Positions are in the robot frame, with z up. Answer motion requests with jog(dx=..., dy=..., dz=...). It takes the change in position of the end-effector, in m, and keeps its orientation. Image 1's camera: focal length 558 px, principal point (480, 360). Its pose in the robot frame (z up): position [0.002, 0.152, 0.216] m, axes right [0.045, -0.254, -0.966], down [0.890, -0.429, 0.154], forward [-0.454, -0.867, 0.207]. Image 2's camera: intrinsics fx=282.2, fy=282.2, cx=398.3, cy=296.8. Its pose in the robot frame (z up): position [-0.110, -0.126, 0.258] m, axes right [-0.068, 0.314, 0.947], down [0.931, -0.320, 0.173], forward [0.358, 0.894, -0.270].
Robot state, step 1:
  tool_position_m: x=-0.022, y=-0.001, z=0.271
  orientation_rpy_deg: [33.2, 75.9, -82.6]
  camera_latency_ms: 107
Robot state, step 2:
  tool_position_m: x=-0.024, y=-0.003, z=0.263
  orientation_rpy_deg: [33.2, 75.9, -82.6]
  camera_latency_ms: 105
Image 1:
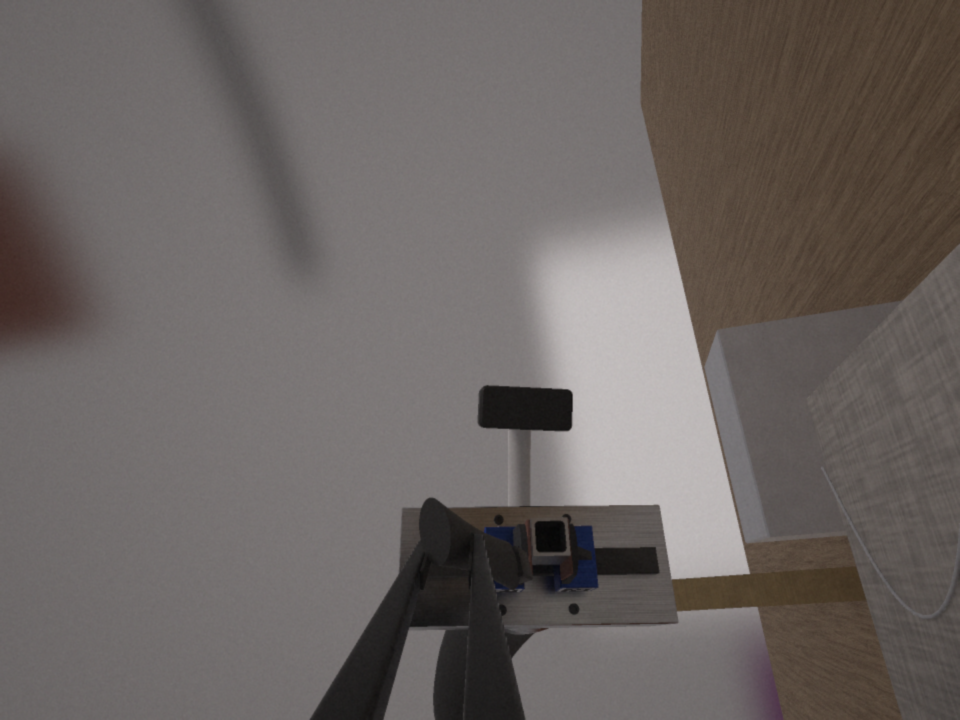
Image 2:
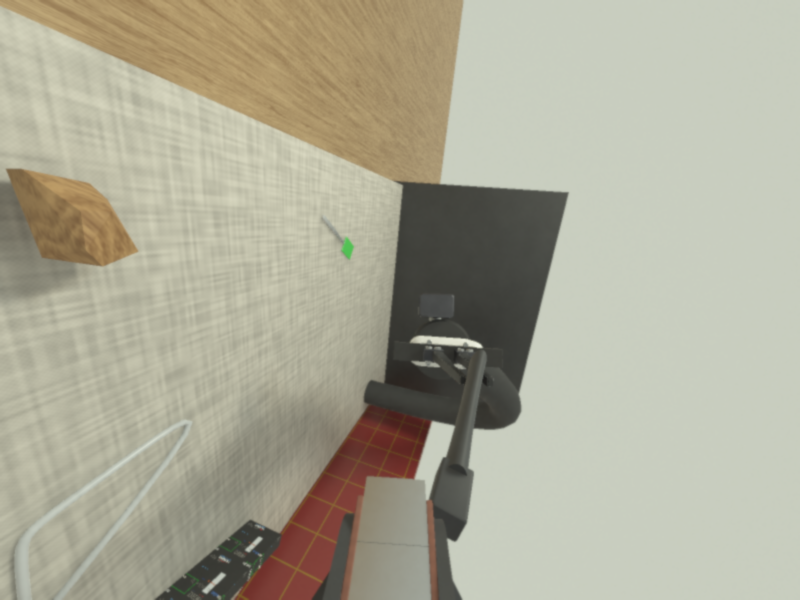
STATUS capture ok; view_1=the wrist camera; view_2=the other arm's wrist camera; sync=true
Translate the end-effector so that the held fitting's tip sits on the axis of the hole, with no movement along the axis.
jog(dx=-0.012, dy=-0.004, dz=-0.014)
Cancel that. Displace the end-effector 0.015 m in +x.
jog(dx=0.015, dy=0.000, dz=0.000)
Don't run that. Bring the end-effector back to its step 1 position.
jog(dx=0.002, dy=0.002, dz=0.008)
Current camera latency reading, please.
105 ms
